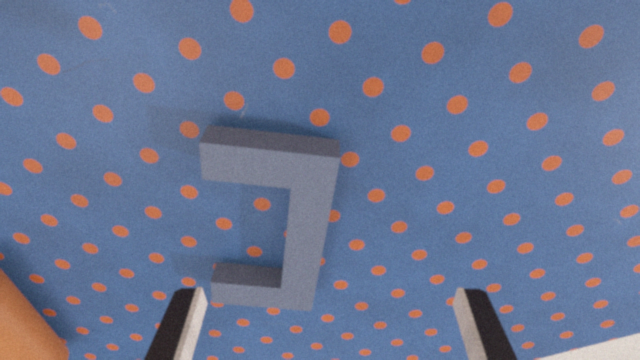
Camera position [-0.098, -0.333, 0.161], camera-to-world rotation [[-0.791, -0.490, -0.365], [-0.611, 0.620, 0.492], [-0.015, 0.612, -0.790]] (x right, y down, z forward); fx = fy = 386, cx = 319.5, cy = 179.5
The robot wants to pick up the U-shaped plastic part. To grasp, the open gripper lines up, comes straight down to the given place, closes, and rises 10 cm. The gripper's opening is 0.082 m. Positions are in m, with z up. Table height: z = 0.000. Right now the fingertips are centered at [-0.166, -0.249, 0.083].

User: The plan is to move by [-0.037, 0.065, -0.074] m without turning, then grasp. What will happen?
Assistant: It's held firmly, and lifts cleanly.

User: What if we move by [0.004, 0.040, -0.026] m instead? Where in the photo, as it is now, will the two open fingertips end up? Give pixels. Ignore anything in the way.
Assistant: [168, 282] and [358, 282]

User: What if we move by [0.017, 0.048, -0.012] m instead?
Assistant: [120, 308] and [324, 309]

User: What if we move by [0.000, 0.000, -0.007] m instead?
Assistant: [210, 278] and [449, 278]

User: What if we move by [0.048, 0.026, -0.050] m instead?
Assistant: [104, 180] and [298, 179]

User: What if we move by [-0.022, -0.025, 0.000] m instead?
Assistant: [302, 283] and [562, 284]

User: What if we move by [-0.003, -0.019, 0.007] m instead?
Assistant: [239, 290] and [519, 291]
